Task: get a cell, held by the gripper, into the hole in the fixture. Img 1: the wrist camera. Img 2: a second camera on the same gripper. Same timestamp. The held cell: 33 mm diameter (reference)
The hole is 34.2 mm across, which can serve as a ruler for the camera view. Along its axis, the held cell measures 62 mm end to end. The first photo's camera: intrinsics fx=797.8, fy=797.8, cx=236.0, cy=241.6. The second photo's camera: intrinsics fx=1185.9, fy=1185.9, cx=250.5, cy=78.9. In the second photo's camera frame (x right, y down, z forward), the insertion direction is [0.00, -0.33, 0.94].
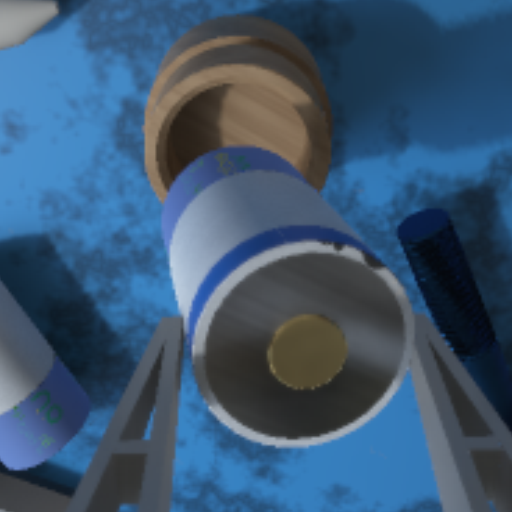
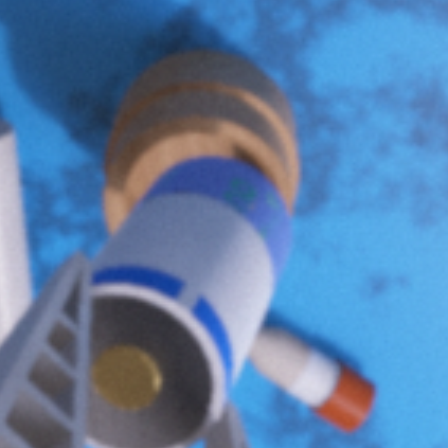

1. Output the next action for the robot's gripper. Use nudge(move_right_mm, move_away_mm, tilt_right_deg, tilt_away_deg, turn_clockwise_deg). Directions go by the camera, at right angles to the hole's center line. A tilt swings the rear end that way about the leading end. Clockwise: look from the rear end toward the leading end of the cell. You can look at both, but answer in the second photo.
nudge(-4.6, 4.9, 12, 1, 0)
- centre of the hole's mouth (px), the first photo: (237, 156)
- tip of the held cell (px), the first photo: (238, 220)
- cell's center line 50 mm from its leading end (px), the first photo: (289, 317)
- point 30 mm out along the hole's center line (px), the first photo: (236, 211)
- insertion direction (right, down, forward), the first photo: [0.01, -0.46, 0.89]
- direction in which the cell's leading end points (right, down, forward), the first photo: [-0.16, -0.33, 0.93]
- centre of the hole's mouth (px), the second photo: (197, 205)
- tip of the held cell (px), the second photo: (216, 227)
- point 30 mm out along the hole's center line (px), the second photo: (190, 268)
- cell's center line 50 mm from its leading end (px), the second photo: (146, 343)
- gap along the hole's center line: 20.1 mm
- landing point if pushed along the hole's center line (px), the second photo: (219, 187)
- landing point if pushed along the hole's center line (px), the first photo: (238, 183)
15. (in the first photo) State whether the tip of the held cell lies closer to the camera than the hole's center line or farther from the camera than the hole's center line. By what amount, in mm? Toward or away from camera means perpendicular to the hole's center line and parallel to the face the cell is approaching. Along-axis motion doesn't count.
farther, 6.7 mm
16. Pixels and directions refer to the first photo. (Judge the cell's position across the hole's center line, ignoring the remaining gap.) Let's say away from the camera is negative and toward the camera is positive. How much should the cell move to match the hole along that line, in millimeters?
+6.7 mm
